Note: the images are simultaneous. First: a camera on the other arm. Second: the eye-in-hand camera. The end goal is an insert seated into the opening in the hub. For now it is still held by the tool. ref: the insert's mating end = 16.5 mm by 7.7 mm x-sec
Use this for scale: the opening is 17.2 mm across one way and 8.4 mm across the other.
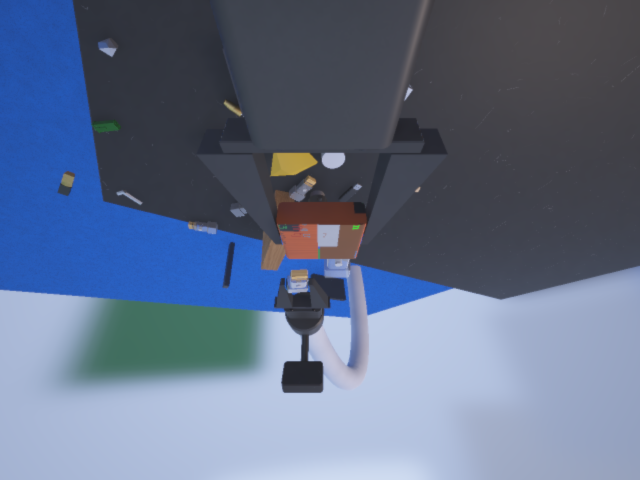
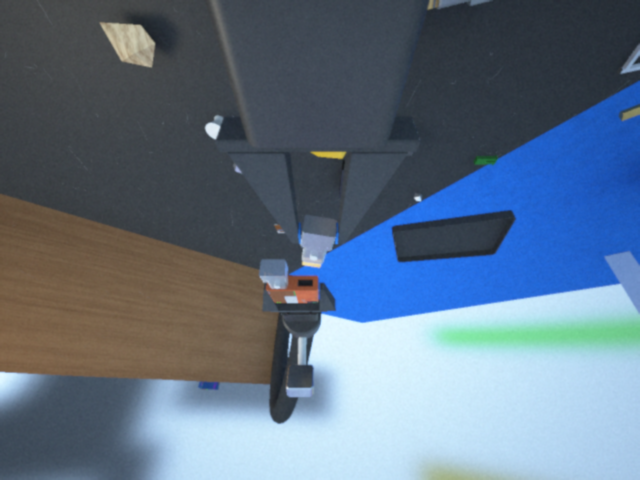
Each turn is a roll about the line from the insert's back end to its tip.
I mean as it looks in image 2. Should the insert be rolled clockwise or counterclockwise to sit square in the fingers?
counterclockwise
